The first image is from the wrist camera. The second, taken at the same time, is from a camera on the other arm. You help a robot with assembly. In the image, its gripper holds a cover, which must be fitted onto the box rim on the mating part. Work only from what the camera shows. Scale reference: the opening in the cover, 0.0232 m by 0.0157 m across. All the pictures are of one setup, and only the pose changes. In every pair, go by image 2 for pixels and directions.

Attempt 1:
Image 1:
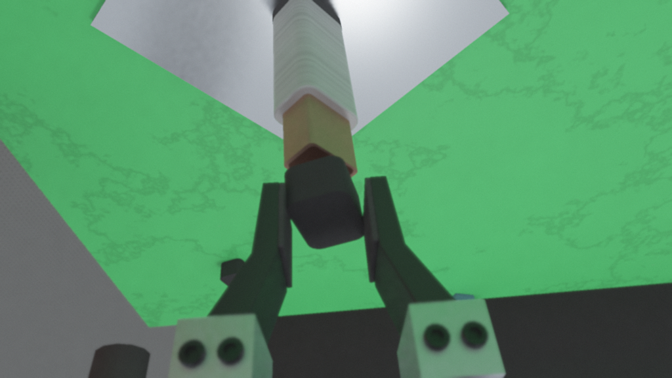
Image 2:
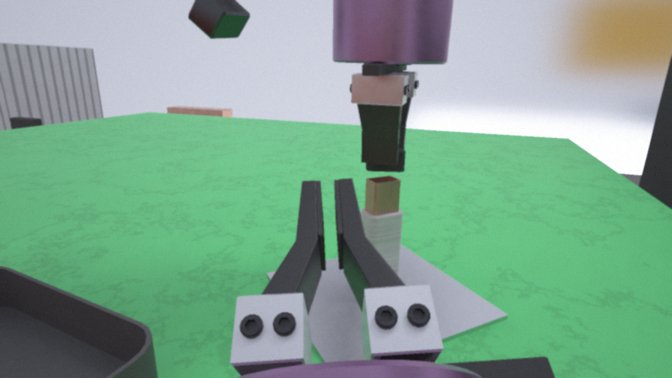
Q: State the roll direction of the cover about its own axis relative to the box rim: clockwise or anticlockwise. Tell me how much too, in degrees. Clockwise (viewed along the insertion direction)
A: Clockwise, 29°

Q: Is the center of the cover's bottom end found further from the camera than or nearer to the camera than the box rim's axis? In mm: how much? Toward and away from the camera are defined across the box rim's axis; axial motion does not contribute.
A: 0 mm

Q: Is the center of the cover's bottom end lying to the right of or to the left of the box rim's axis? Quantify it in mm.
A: 0 mm

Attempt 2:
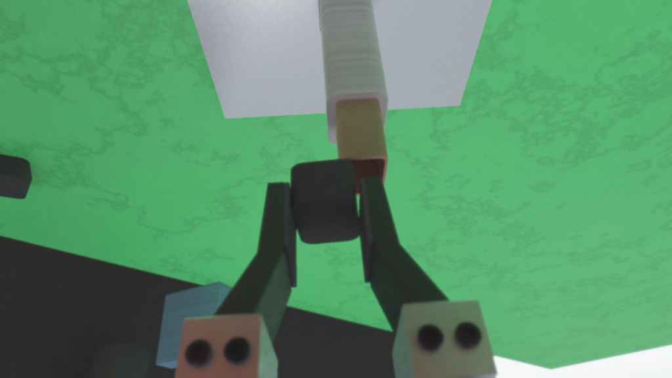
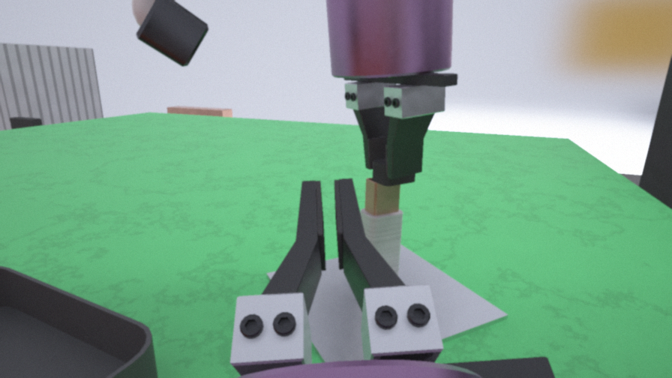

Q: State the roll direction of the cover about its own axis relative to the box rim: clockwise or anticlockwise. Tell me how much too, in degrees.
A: Anticlockwise, 4°

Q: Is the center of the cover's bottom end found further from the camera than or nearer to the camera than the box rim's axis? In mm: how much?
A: Nearer, 10 mm

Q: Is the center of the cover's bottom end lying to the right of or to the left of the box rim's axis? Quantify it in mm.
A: Right, 7 mm
